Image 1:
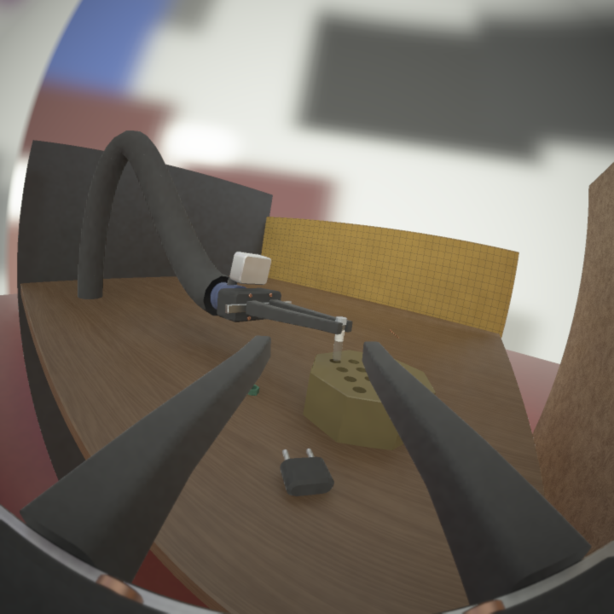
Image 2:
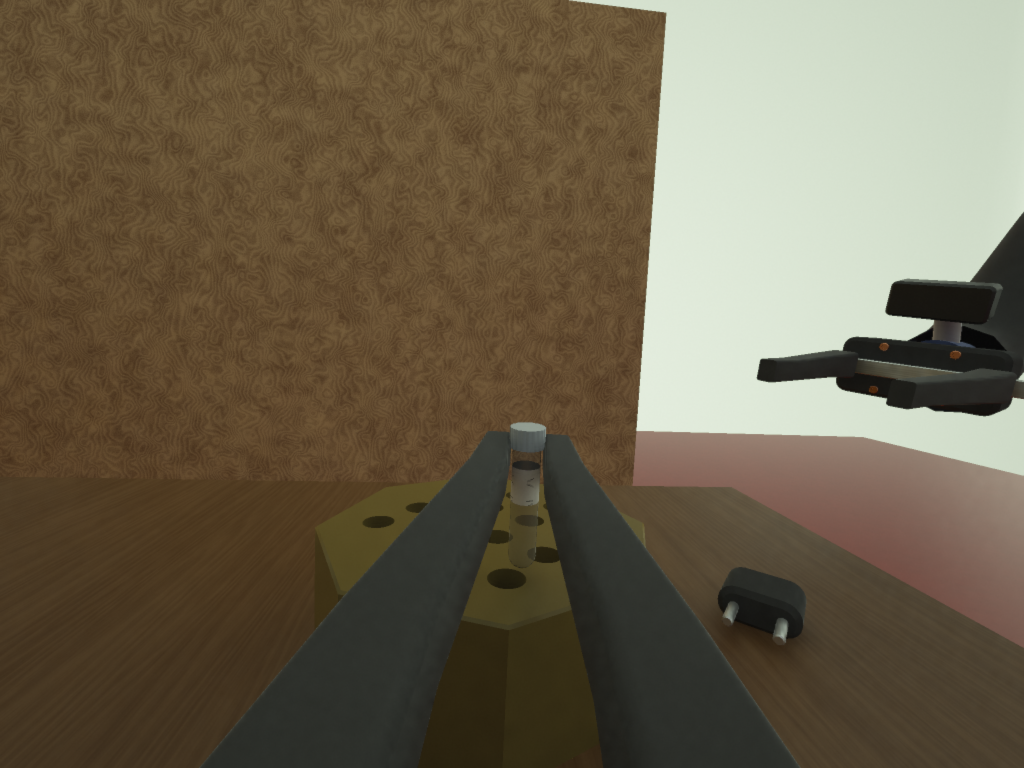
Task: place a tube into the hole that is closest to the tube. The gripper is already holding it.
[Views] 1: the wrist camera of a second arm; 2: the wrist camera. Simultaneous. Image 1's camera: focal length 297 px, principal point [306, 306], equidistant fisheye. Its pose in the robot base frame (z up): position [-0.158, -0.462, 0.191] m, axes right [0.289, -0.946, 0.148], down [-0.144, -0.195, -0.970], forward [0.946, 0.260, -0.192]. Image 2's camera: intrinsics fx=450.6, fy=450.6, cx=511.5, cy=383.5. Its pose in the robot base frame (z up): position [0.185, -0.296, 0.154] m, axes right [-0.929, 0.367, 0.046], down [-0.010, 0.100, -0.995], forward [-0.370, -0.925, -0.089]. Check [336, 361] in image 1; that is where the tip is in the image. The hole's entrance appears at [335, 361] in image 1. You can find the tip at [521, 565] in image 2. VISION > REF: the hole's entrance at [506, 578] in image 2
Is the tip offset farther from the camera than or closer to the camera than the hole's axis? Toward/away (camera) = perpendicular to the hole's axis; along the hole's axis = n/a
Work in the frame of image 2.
Farther

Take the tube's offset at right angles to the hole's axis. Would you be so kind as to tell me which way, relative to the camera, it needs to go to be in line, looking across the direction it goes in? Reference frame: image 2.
Toward the camera

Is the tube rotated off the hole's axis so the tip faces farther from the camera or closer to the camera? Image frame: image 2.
Farther

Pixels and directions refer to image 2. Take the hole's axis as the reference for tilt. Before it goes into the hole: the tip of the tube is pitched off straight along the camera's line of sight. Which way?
Away from the lens

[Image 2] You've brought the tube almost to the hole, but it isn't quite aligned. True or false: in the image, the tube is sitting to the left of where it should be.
False

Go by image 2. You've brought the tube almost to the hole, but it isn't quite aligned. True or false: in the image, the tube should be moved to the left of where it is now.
True
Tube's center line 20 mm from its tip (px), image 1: [338, 342]
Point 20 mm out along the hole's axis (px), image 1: [338, 343]
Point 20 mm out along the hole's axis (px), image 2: [509, 516]
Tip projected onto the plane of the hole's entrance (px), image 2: [520, 572]
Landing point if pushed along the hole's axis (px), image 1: [335, 363]

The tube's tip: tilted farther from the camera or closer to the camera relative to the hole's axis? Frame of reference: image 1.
Closer

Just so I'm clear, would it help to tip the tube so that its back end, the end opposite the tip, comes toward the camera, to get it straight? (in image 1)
Yes

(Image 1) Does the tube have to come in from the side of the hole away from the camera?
No
